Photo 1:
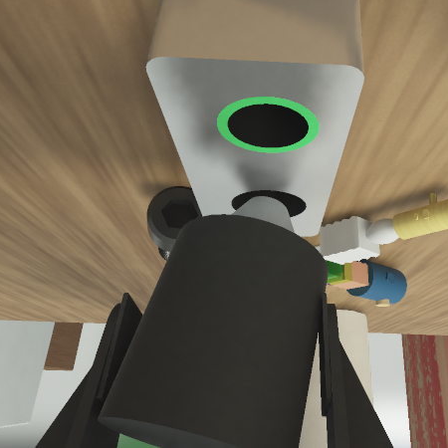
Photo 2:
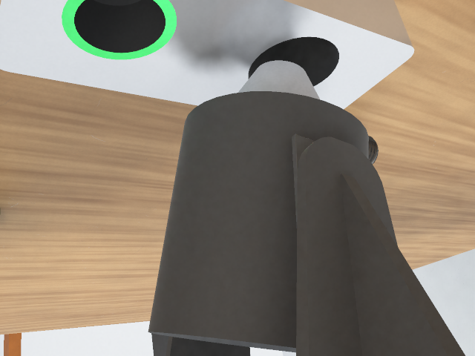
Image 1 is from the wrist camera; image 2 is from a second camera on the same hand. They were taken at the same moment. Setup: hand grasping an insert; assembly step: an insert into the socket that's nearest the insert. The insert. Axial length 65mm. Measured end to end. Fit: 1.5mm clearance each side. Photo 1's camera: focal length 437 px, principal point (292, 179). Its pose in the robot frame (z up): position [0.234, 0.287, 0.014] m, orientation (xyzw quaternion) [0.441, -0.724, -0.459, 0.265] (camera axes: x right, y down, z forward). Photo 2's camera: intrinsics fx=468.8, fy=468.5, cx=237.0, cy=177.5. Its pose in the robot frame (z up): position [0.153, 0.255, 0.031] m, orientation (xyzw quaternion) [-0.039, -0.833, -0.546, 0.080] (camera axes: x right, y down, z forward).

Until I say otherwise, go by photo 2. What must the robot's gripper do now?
Swing the insert's tail end 17° right, pivoting on its tip. Shift the insert 3.6 mm right and 3.4 mm farther from the camera. Then slide it straight in.
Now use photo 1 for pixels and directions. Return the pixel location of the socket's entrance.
(268, 205)
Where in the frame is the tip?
(267, 209)
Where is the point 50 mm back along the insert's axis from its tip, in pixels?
(217, 376)
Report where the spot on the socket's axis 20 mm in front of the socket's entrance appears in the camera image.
(266, 266)
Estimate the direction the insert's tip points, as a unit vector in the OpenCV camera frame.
[0.20, -0.76, 0.62]
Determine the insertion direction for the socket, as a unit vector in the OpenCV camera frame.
[0.02, -0.90, 0.44]
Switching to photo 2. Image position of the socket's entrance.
(293, 68)
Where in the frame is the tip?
(280, 75)
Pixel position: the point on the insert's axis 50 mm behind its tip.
(261, 272)
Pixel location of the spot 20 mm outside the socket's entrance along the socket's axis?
(311, 134)
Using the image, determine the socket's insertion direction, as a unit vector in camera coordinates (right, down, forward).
[-0.18, -0.90, 0.39]
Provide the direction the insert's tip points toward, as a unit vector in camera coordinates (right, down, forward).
[0.12, -0.93, 0.35]
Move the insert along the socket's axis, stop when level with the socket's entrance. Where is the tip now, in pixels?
(278, 65)
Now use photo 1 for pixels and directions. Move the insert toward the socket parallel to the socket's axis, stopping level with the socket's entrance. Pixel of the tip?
(268, 199)
